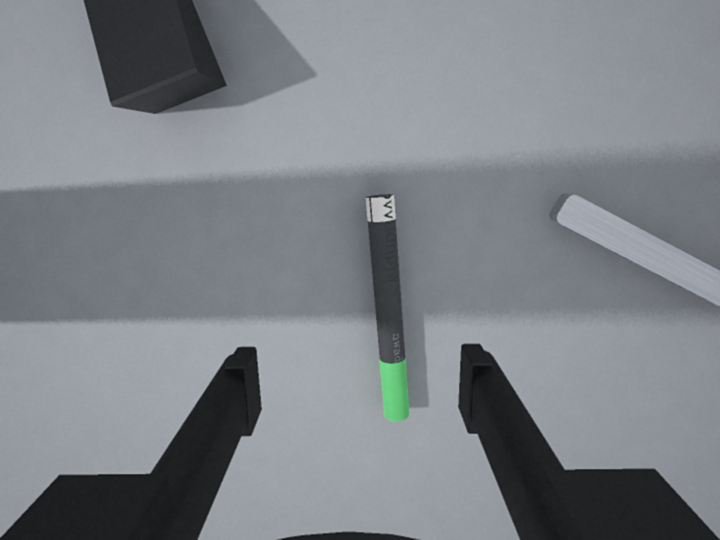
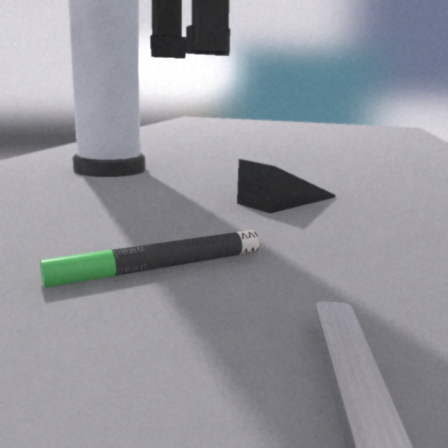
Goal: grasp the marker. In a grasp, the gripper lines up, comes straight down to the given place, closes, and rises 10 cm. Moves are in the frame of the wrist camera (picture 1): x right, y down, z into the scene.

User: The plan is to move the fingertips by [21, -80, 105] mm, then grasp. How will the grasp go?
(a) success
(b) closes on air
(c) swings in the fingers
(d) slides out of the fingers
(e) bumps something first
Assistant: a

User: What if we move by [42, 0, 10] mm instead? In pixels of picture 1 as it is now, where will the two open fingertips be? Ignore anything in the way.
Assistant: [387, 371] and [573, 369]

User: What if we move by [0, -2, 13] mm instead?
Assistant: [268, 365] and [450, 362]

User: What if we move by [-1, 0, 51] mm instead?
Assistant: [284, 350] and [431, 348]

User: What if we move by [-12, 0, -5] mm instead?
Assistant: [217, 383] and [424, 380]

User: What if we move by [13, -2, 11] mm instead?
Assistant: [304, 364] and [490, 362]

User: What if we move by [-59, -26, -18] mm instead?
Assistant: [40, 303] and [266, 300]

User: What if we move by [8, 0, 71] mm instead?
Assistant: [309, 342] and [443, 340]

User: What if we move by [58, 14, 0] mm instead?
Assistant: [436, 421] and [637, 419]
